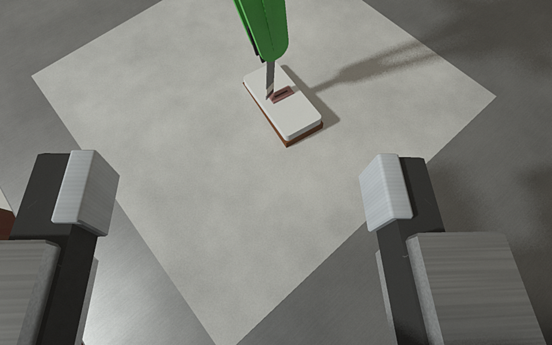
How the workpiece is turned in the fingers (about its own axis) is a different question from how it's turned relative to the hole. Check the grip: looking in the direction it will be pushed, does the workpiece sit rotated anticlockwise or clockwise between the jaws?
It sits rotated anticlockwise between the jaws.

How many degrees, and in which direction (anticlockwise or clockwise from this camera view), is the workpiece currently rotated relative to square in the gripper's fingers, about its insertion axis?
29°, anticlockwise

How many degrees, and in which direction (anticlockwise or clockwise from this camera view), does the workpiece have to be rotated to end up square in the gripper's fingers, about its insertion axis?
29°, clockwise

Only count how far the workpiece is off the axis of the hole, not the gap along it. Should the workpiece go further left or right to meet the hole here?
right

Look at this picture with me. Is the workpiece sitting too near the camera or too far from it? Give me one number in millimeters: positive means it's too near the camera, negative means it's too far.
+3.0 mm

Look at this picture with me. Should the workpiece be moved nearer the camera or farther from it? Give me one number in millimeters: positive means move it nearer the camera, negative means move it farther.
-3.0 mm

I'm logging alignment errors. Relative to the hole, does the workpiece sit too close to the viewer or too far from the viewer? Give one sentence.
It sits too close to the viewer.

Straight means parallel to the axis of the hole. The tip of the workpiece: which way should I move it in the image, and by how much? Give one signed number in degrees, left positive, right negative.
-7°

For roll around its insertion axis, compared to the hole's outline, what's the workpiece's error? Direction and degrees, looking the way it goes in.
Counterclockwise 30°

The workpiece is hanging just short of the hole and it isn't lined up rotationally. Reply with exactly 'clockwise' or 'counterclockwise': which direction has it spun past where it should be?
counterclockwise

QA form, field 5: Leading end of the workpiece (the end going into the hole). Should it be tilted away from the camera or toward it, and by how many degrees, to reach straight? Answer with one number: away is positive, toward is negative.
6°

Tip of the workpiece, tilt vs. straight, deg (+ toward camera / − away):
6°

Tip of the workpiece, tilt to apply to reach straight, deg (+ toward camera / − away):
-6°
